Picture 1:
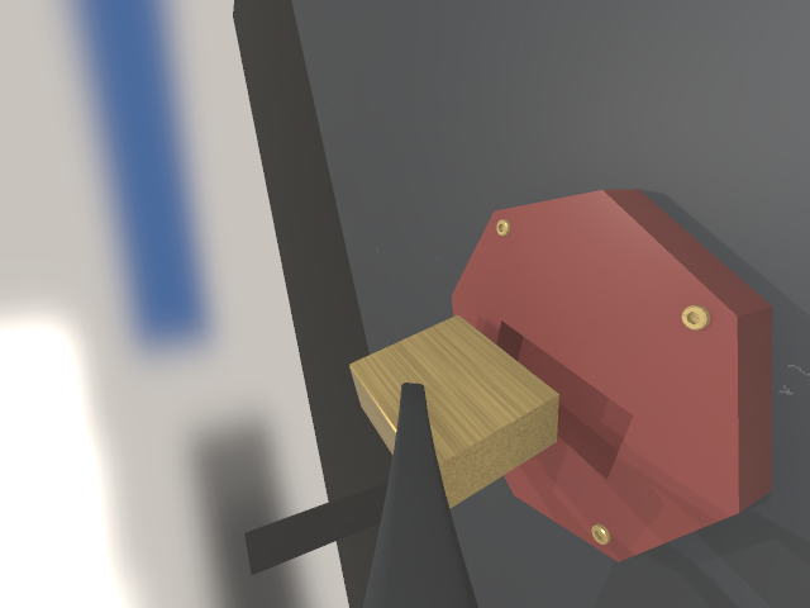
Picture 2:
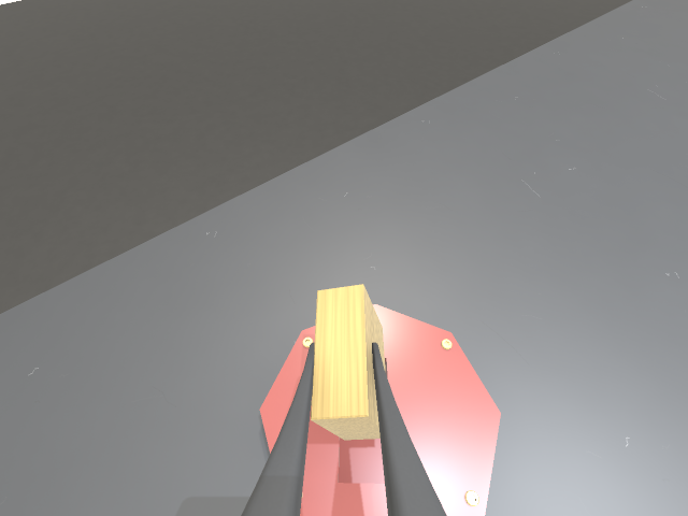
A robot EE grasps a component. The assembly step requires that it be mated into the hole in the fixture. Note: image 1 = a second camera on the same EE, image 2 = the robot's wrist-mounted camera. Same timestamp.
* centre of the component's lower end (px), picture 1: (503, 371)
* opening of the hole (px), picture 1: (548, 391)
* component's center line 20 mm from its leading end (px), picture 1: (455, 396)
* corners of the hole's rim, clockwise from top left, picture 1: (501, 320), (633, 415), (606, 479), (489, 374)
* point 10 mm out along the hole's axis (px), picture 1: (525, 398)
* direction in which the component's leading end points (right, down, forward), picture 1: [0.87, -0.37, 0.33]
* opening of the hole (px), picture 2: (364, 414)
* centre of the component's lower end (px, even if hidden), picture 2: (365, 379)
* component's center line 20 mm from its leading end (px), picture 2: (355, 366)
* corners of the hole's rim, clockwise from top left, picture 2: (340, 357), (386, 358), (393, 483), (338, 482)
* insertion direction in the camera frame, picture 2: [0.00, 0.58, 0.81]
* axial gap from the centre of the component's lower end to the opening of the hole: 7 mm
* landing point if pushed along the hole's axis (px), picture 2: (364, 384)
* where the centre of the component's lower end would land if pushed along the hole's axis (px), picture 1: (519, 367)

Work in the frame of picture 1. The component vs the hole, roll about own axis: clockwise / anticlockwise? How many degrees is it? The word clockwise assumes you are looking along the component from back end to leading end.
1° anticlockwise

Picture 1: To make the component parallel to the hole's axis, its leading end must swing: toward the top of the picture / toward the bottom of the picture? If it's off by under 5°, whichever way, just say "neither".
down

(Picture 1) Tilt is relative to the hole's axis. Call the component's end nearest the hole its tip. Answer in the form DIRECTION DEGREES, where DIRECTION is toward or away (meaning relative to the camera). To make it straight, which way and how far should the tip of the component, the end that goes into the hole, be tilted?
away 11

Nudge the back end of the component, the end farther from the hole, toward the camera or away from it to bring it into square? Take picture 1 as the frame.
Toward the camera

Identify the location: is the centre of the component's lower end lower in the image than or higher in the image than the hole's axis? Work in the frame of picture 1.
higher

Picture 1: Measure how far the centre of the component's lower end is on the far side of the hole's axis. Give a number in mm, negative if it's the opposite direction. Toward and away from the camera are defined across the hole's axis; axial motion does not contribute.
10

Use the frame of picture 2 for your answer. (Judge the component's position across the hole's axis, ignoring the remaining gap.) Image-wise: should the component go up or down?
Down

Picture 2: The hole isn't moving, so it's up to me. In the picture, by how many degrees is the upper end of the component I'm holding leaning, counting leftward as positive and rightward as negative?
15°
